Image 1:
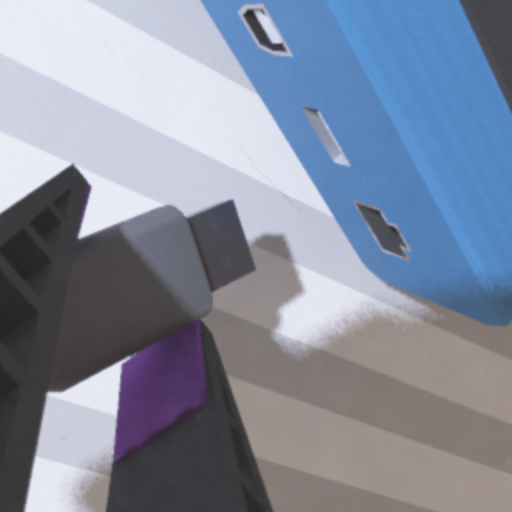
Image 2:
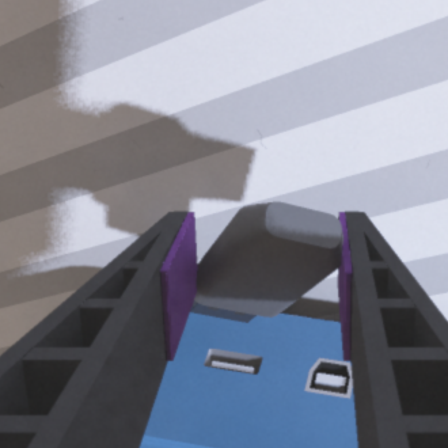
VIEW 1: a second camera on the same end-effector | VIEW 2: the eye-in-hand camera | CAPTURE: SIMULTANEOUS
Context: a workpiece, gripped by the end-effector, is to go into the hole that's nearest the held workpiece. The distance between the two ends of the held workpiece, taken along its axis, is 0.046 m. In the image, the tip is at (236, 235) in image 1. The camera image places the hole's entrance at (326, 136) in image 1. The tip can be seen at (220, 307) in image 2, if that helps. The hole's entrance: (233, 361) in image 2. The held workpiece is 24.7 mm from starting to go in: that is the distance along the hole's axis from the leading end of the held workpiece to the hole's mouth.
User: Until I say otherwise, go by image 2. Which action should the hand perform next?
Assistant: Tilt the workpiece's back end 17 degrees left and 28 degrees farther from the camera, pivoting on its tip. Turn it 11 degrees clockwise, as seen from its back end. Shift the workpiece 1.4 mm right and 5.4 mm farther from the camera. Then push it straight in.
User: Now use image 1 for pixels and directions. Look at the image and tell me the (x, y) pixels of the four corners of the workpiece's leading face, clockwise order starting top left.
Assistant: (215, 202), (234, 198), (257, 269), (238, 272)
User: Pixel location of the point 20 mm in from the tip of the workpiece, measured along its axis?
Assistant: (144, 278)
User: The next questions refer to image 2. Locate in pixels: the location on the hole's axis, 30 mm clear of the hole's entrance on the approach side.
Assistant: (222, 267)
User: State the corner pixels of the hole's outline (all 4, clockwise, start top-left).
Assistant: (209, 348), (263, 356), (257, 375), (203, 366)
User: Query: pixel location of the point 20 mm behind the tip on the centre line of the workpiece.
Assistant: (250, 277)
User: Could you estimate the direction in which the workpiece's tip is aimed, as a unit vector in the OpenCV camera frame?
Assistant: [-0.37, 0.38, 0.85]
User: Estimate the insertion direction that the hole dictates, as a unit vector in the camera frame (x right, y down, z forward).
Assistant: [0.00, 0.75, 0.66]
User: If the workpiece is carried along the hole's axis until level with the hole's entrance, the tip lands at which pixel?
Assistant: (229, 382)
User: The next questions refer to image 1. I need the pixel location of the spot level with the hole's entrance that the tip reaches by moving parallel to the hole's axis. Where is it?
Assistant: (343, 137)
